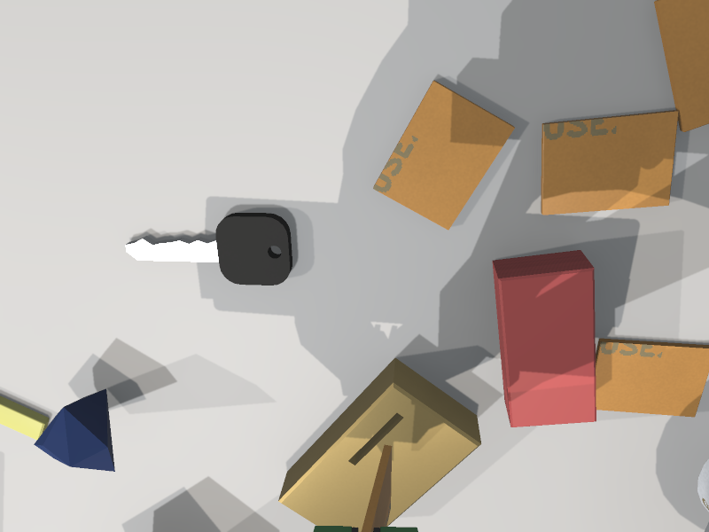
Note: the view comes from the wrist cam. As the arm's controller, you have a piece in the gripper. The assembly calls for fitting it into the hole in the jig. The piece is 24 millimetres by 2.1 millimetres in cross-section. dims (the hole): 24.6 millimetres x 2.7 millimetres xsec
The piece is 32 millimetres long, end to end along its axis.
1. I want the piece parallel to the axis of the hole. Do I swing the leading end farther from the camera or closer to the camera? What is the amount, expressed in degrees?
4 degrees farther

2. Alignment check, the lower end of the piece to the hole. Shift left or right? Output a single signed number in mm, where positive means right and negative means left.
-4.5

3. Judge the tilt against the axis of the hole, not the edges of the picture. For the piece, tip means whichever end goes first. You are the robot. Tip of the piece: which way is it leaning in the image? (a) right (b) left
a

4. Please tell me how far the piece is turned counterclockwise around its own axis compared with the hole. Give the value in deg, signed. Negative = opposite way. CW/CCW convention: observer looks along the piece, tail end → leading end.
37

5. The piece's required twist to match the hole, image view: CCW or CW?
CW
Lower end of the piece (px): (387, 476)
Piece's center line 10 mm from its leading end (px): (380, 506)
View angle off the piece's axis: 48 degrees
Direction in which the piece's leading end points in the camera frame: [0.24, -0.44, 0.87]
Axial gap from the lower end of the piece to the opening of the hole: 14.7 mm
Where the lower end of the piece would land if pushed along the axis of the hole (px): (390, 441)
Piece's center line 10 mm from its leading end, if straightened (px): (385, 505)
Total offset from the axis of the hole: 4.5 mm
